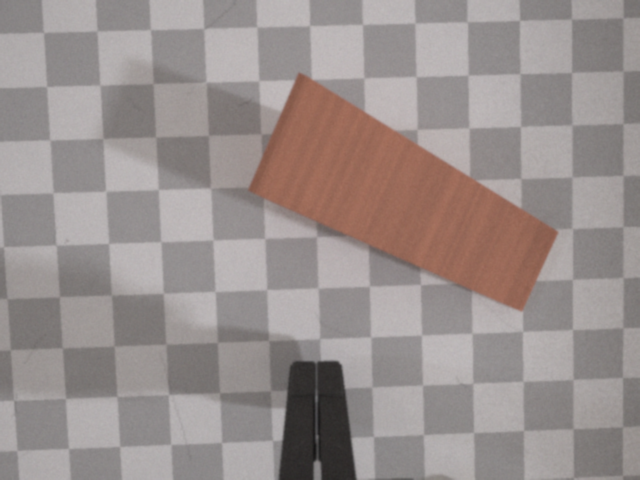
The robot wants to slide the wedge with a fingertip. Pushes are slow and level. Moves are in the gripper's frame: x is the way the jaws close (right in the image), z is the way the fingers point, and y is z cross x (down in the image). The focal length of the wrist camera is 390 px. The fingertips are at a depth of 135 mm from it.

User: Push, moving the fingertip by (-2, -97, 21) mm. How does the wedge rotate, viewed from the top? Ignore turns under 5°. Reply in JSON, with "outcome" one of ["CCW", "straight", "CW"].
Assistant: {"outcome": "CW"}

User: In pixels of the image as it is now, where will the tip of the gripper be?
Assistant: (306, 101)

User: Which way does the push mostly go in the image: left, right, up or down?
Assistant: up
